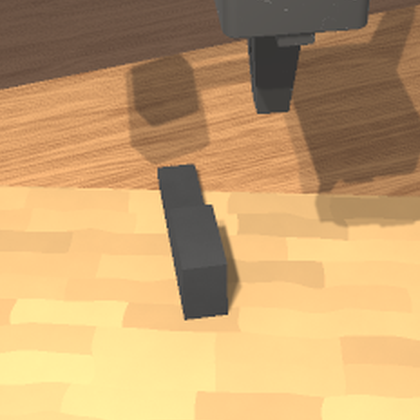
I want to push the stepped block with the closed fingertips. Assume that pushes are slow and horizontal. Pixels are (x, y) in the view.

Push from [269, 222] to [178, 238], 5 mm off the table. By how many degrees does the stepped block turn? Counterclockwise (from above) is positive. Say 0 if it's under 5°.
28
